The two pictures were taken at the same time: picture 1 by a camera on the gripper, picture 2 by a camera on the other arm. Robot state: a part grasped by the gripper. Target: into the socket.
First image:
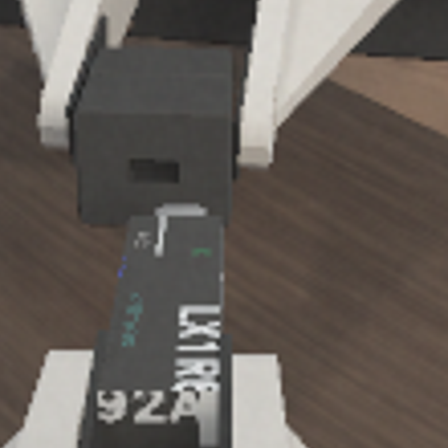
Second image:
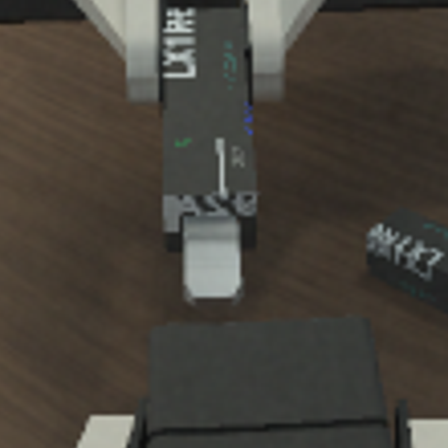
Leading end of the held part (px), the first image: (181, 213)
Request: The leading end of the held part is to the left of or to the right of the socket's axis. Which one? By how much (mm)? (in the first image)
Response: Right, 4.2 mm
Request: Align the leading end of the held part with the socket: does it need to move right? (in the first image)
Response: No
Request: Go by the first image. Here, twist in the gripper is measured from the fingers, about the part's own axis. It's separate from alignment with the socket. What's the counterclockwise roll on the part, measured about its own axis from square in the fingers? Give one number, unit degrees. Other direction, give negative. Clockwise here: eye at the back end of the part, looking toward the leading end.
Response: +1
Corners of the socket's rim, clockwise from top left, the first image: (127, 159), (178, 160), (178, 183), (128, 182)
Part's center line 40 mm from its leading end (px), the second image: (204, 61)
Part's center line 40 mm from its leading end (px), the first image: (162, 399)
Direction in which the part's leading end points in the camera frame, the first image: [0.02, -0.21, 0.98]
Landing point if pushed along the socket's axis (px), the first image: (185, 174)
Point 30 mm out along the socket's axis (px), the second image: (245, 177)
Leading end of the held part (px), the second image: (214, 302)
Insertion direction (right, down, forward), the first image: [0.03, -0.28, 0.96]
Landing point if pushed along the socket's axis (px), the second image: (217, 380)
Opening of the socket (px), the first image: (153, 171)
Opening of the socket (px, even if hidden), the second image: (260, 376)
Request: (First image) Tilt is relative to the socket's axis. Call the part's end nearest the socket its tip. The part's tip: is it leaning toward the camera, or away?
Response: away
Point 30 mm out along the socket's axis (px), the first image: (133, 299)
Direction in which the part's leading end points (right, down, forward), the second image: [0.11, 0.59, -0.80]
